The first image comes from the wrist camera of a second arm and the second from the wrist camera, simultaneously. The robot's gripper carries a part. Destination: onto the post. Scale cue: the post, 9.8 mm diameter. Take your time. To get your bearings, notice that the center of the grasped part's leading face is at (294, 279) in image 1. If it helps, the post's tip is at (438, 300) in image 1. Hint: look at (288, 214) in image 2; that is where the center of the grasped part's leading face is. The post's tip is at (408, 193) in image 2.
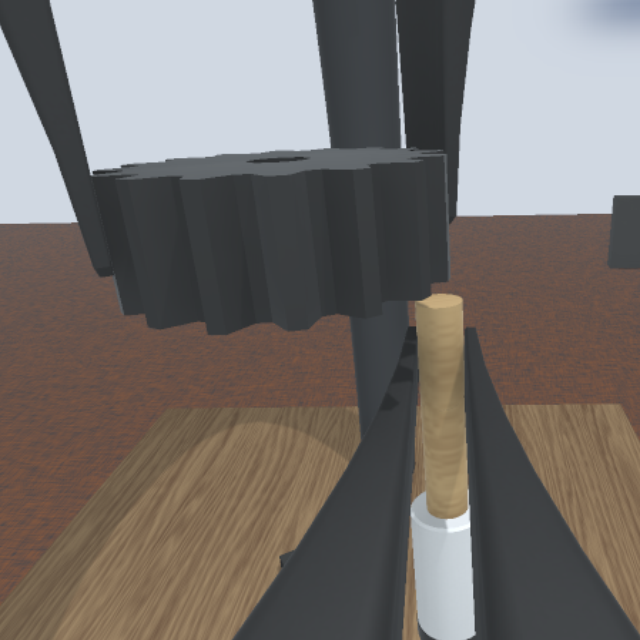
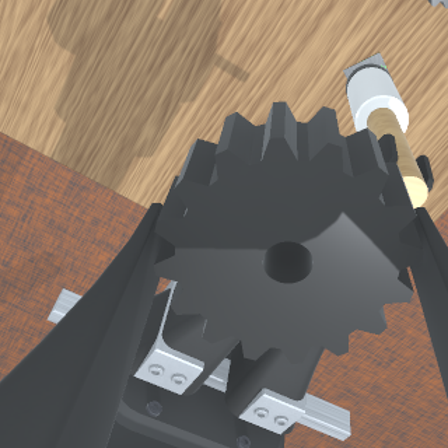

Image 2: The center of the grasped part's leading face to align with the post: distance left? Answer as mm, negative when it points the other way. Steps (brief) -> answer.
Leading end at (288, 214), post at (408, 193)
Gap along the axis ≈ 10.0 mm
Pushed straight on, it lands at (289, 194)
Its miss has a component of 117.4 px left
Scale that way ≈ 4.03 px/mm
Offset = 117.4 / 4.03 = 29.1 mm
Answer: -29.1

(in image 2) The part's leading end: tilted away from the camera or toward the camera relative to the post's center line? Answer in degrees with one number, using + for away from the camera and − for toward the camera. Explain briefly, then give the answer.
Leading end at (288, 214)
20 mm back along its center line: (288, 262)
If it were straight, that would be at (288, 262)
The difference has a component of 0.1 px away from the camera
At about 4.1 px/mm, that's 0.1 / 4.1 = 0.0 mm
Its back end leans asin(0.0 / 20) = 0° that way
Answer: 0
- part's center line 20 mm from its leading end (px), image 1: (278, 160)
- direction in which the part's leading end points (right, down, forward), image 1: [0.04, 0.93, 0.35]
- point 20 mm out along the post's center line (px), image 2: (423, 236)
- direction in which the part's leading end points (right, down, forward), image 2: [0.00, -0.48, 0.88]
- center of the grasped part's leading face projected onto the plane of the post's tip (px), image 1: (300, 332)

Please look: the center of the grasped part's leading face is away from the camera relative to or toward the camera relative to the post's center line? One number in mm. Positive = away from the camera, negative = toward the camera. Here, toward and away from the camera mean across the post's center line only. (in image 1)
-12.8

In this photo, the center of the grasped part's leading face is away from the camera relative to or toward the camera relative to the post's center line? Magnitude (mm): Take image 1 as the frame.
toward, 12.8 mm

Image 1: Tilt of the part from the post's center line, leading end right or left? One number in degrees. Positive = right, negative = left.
0
